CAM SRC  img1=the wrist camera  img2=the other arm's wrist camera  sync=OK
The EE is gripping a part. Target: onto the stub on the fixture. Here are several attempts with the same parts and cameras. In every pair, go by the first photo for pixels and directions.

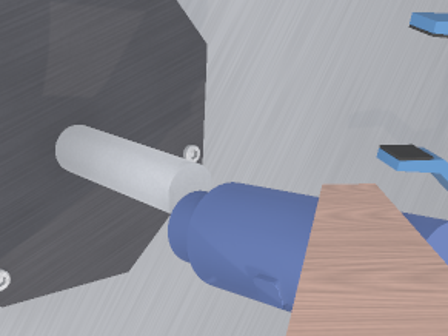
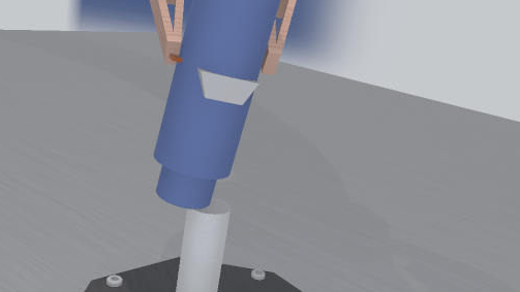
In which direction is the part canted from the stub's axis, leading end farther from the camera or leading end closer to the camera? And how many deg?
4 degrees farther

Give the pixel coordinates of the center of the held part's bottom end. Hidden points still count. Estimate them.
[196, 226]

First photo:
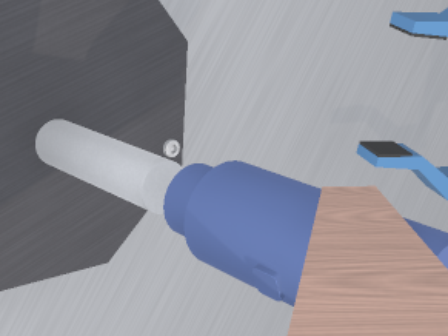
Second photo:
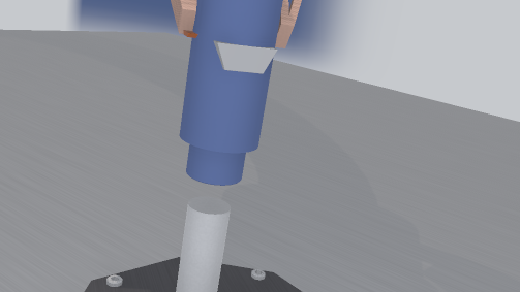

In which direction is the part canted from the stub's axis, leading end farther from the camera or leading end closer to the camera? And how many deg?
0 degrees

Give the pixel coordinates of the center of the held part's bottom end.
[192, 199]

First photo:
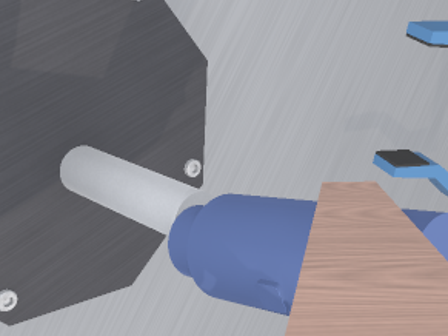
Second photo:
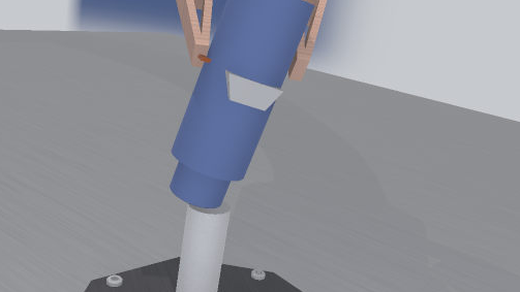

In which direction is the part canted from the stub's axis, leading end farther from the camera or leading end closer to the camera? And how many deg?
8 degrees farther

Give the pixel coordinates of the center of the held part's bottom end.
[196, 241]

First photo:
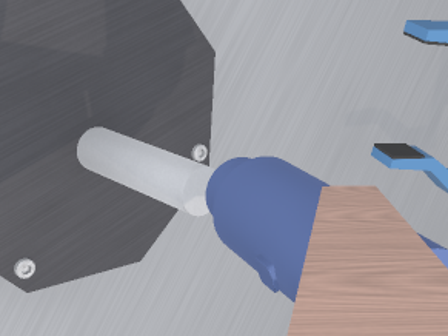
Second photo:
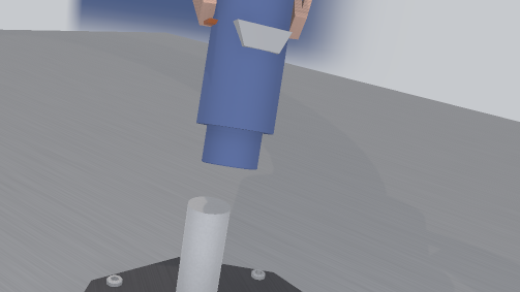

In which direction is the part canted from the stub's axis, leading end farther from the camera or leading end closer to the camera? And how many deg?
15 degrees farther

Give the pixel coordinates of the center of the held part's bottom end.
[237, 190]

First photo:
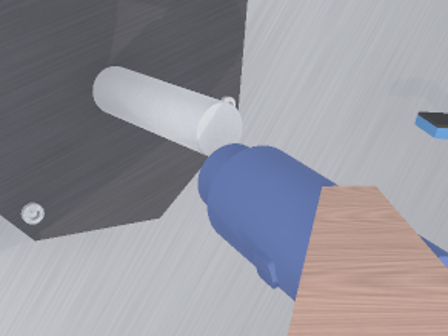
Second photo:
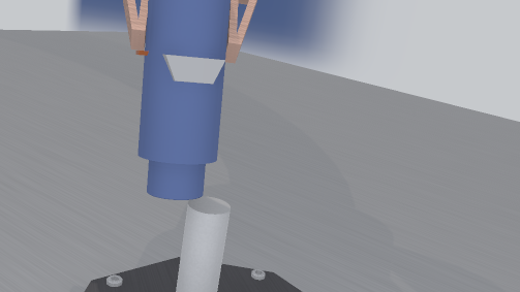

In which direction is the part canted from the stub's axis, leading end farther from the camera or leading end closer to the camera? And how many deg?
7 degrees farther

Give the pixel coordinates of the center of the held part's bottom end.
[229, 177]

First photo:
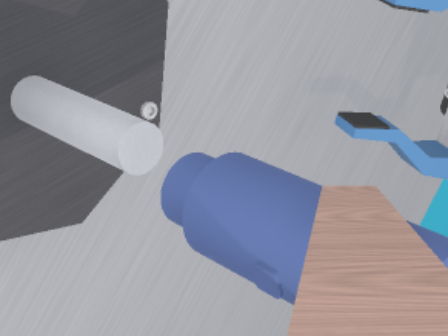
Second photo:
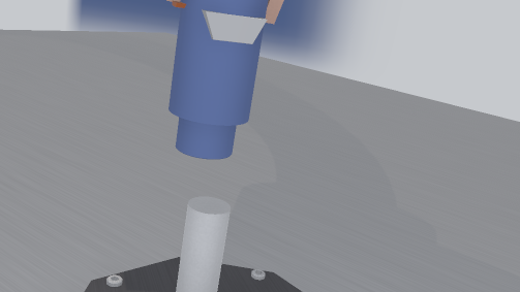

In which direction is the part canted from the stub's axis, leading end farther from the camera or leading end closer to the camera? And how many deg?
0 degrees

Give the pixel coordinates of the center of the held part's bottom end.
[189, 188]
